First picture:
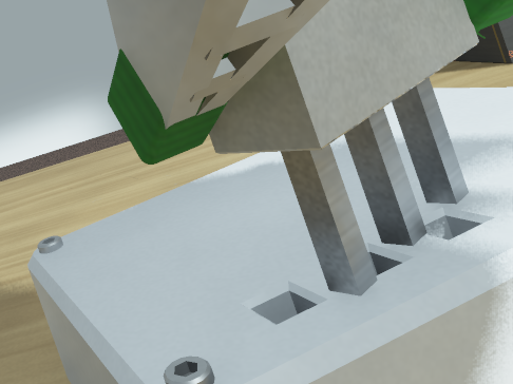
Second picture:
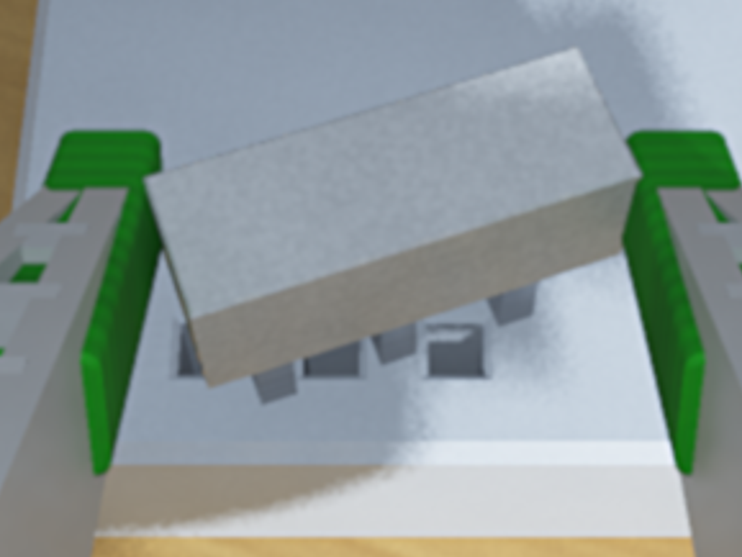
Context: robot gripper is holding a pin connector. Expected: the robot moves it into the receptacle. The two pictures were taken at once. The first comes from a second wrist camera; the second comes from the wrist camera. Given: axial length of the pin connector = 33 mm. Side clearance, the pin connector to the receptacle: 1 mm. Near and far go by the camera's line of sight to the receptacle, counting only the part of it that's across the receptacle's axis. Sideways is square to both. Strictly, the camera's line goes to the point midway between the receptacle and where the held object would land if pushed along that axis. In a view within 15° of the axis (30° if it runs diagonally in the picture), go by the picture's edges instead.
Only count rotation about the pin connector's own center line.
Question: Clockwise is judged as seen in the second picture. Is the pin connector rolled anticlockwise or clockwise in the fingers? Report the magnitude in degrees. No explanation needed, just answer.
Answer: anticlockwise, 19.7°
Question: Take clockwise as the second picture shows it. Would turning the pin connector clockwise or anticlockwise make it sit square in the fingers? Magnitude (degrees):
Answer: clockwise, 19.7°
